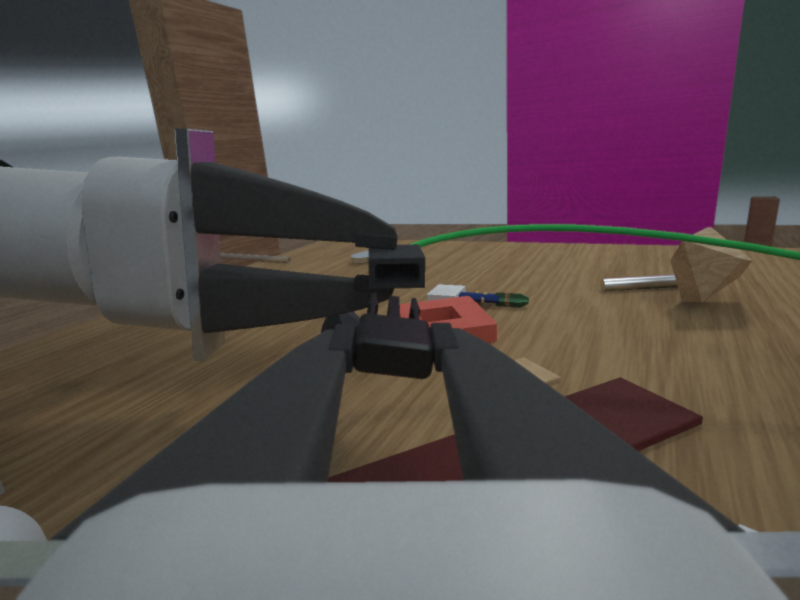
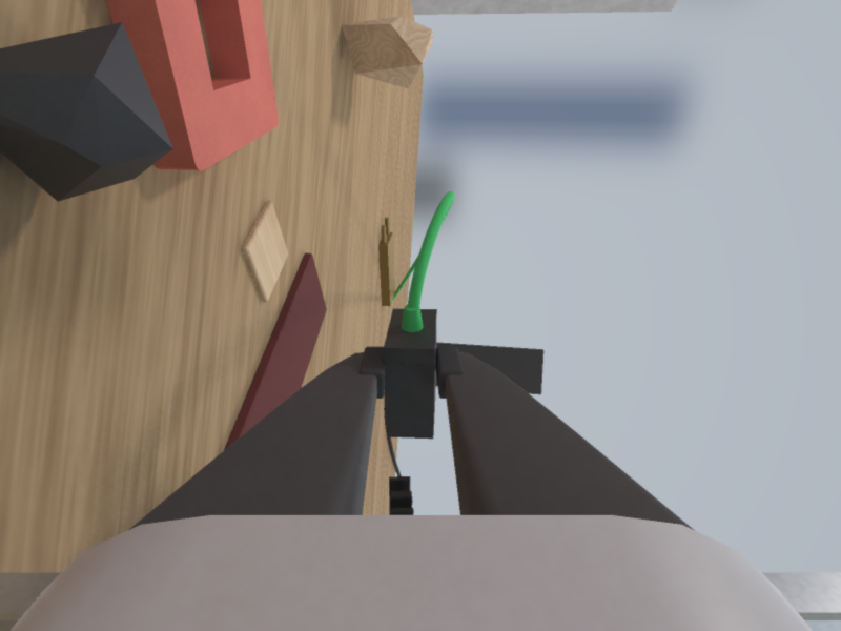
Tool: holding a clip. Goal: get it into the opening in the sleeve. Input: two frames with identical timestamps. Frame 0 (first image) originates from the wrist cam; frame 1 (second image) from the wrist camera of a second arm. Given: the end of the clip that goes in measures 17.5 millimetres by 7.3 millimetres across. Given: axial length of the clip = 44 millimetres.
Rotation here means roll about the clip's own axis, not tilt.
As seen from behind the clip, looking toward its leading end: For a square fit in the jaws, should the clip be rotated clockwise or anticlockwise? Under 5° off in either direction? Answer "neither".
anticlockwise
